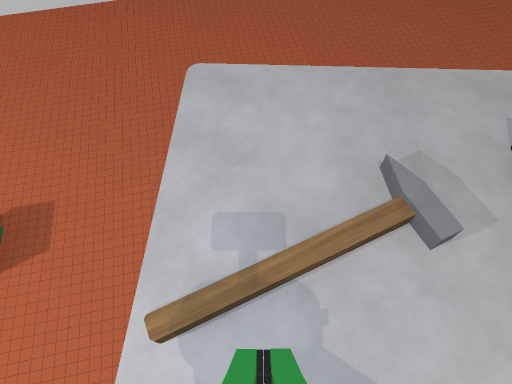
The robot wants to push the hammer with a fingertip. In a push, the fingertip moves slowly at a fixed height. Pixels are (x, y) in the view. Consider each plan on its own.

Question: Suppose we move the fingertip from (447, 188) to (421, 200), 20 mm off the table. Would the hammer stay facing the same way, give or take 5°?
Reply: Yes.

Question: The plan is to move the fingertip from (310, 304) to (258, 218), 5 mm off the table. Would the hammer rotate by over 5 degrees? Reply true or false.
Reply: true

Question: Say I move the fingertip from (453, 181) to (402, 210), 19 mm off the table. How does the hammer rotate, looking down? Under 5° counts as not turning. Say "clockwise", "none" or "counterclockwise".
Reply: none

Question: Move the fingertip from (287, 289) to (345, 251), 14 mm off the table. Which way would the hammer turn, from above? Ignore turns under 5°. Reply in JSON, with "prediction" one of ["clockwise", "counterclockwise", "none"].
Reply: {"prediction": "none"}

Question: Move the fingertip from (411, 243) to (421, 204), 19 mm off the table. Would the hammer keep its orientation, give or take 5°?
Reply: No.

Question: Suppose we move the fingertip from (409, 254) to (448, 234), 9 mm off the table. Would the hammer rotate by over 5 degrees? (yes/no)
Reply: yes
